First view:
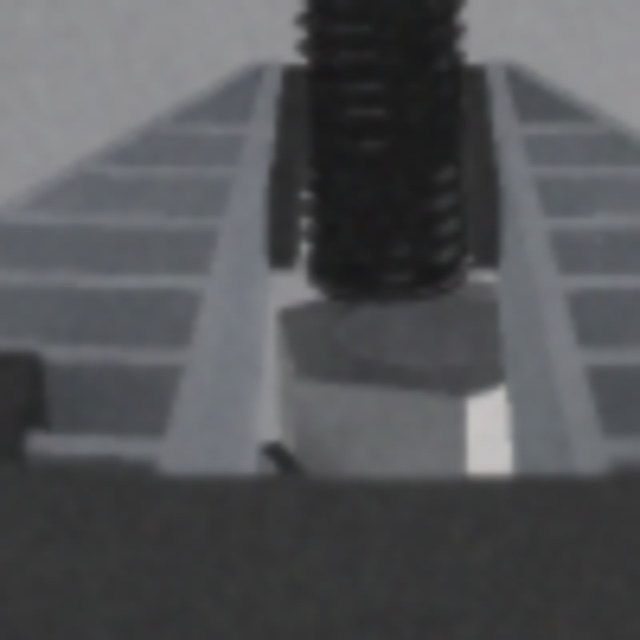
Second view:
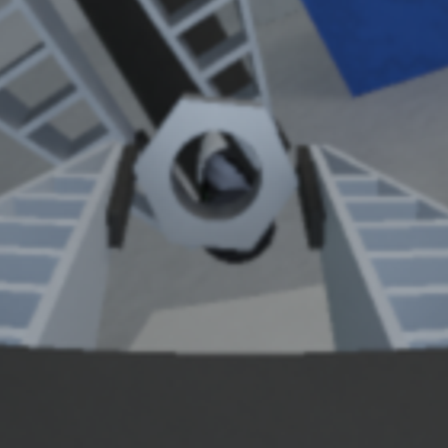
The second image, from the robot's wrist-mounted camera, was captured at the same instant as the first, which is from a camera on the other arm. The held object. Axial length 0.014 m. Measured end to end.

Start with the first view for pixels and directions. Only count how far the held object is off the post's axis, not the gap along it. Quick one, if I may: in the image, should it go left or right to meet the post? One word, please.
left
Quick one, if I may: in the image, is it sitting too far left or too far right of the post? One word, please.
right
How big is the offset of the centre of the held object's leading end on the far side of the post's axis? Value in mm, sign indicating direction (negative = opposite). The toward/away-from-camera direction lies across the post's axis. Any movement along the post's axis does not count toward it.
-12.6
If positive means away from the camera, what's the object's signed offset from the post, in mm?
-12.6 mm
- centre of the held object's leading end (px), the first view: (430, 328)
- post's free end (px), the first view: (387, 277)
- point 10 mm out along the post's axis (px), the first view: (389, 373)
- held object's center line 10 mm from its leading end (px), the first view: (432, 431)
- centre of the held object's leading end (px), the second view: (216, 163)
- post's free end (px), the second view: (235, 227)
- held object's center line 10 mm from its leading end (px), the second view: (216, 172)
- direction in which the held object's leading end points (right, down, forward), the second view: [-0.01, 0.02, 1.00]
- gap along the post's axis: 0.1 mm
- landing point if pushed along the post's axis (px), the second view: (216, 163)
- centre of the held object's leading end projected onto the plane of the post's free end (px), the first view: (430, 327)
